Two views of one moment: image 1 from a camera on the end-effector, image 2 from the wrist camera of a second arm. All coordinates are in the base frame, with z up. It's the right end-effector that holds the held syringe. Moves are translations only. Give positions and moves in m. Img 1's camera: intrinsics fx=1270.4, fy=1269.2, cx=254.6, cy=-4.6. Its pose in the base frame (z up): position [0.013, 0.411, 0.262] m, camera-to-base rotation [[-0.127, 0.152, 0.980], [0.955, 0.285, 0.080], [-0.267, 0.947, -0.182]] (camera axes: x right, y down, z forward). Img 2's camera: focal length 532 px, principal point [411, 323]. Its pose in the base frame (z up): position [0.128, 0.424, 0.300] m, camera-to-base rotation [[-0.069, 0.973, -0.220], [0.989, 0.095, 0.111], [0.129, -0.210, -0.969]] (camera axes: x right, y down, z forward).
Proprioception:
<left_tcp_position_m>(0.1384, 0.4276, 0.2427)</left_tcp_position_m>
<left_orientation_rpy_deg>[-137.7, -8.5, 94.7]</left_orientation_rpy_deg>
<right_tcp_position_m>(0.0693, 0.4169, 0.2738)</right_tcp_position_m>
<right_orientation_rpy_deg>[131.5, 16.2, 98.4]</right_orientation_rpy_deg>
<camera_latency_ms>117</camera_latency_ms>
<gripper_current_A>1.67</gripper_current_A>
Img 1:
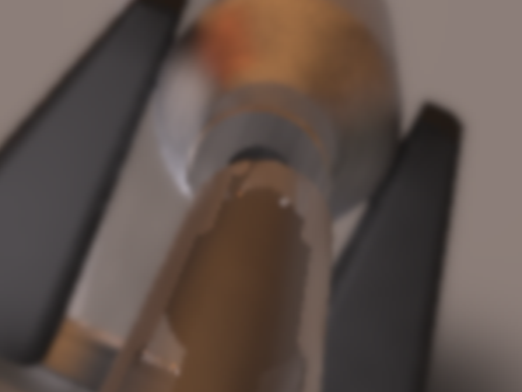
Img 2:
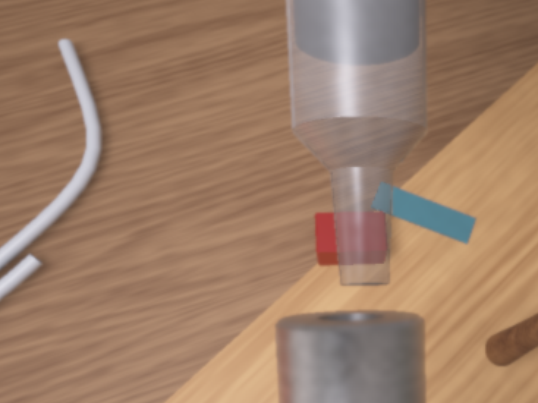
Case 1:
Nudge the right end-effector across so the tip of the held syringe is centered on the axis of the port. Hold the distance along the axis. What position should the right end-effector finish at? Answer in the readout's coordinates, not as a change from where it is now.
(0.0696, 0.4156, 0.2743)
